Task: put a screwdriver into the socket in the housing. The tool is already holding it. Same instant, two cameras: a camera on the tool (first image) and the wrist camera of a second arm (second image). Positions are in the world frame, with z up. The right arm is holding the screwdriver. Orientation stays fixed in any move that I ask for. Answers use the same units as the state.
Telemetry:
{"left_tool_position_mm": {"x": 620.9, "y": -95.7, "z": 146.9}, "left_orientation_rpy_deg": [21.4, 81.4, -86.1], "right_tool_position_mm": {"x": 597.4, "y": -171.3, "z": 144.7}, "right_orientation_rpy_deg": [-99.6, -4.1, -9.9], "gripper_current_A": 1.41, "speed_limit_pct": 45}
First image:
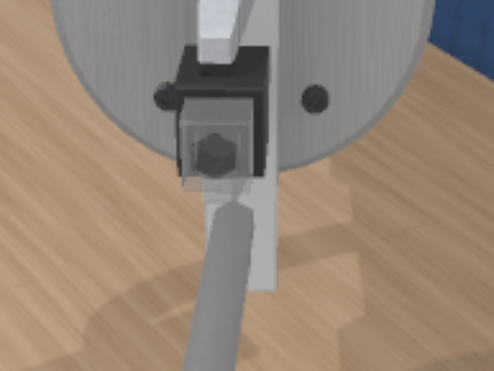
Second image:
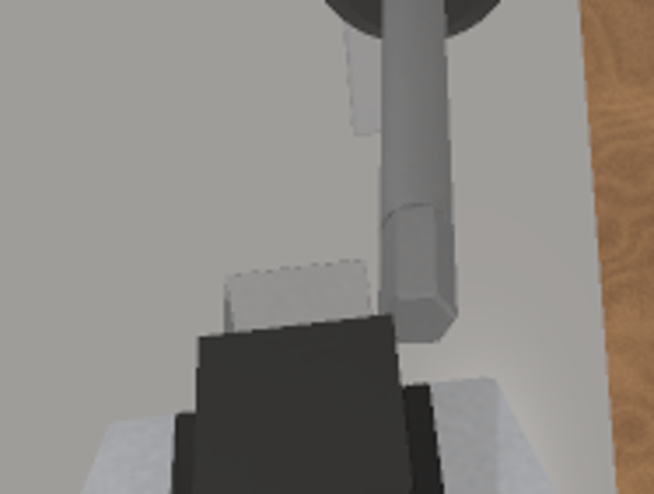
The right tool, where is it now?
{"x": 597.4, "y": -171.3, "z": 144.7}
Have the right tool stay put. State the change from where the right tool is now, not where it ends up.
{"x": 0.0, "y": 0.0, "z": 0.0}
